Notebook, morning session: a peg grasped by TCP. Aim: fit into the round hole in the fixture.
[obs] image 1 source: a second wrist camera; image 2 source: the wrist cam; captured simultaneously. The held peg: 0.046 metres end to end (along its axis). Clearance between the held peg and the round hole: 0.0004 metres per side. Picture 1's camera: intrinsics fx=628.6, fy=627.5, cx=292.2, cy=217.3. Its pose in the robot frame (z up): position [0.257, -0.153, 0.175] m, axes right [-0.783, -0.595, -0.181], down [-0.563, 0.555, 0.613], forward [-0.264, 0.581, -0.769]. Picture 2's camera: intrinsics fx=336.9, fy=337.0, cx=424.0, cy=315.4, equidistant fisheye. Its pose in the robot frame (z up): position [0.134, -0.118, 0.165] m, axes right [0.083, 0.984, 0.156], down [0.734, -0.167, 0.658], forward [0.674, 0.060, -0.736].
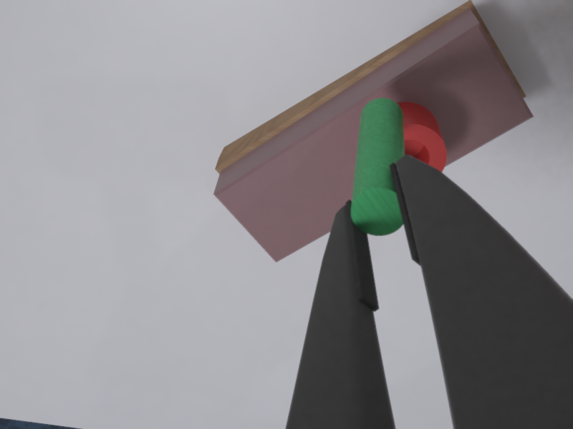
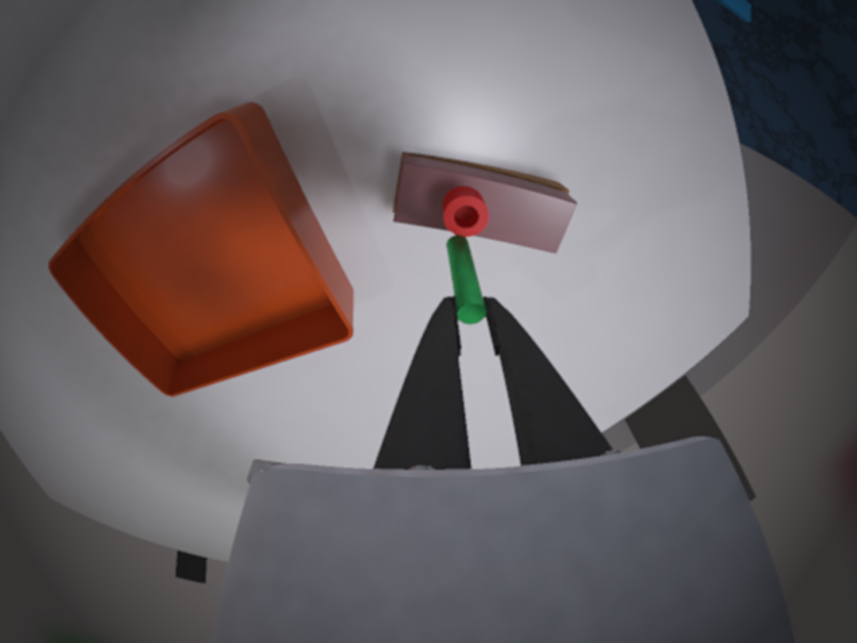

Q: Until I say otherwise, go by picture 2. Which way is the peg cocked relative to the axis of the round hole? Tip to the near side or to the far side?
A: near side
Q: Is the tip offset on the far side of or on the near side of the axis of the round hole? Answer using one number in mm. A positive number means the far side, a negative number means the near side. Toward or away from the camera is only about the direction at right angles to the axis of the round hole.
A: 12.2
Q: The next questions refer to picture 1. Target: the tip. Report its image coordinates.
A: (381, 117)
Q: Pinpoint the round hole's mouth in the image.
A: (407, 159)
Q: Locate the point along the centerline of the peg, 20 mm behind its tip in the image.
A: (380, 152)
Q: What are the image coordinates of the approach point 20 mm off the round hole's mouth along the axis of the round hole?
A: (416, 199)
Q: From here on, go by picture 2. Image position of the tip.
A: (457, 244)
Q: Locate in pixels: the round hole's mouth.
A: (466, 217)
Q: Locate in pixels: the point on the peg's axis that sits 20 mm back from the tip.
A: (463, 270)
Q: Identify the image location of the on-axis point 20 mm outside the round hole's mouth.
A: (472, 237)
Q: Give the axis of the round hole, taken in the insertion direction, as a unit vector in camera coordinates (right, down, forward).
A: [0.00, -0.64, 0.76]
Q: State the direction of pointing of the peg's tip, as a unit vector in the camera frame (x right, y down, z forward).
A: [-0.04, -0.70, 0.72]
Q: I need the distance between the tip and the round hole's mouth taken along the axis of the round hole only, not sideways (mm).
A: 0.6
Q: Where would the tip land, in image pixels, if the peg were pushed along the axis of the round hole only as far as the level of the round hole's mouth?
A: (457, 243)
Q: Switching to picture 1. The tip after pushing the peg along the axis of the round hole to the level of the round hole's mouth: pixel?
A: (381, 117)
